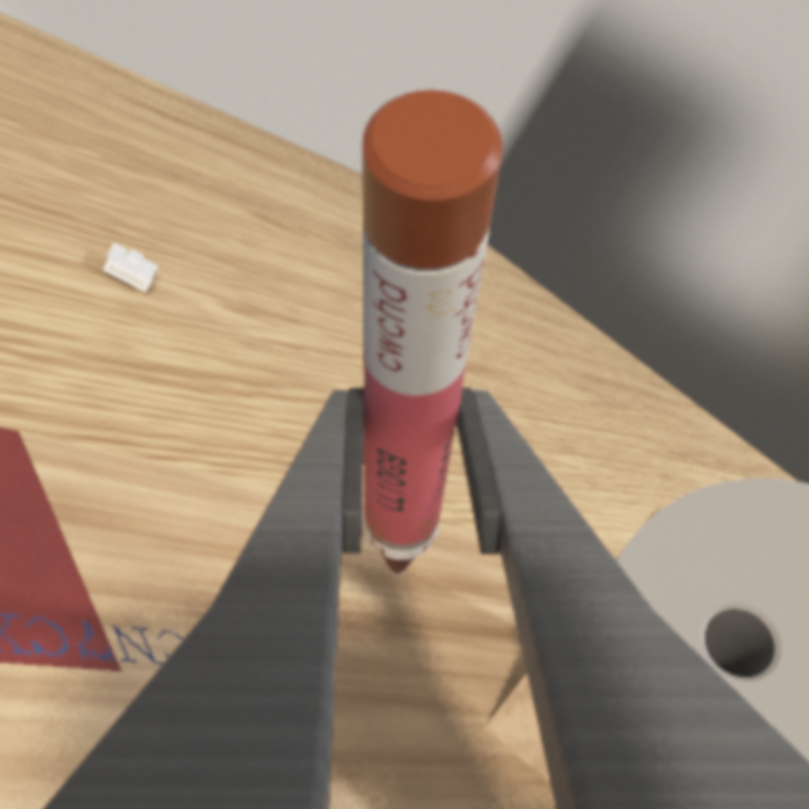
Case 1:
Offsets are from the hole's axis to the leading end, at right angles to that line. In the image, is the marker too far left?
Yes
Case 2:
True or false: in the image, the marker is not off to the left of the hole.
False
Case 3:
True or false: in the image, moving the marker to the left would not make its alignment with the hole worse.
False
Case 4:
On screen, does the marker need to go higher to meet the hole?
No
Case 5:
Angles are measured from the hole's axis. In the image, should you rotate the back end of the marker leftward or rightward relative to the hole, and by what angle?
Rightward, 2°
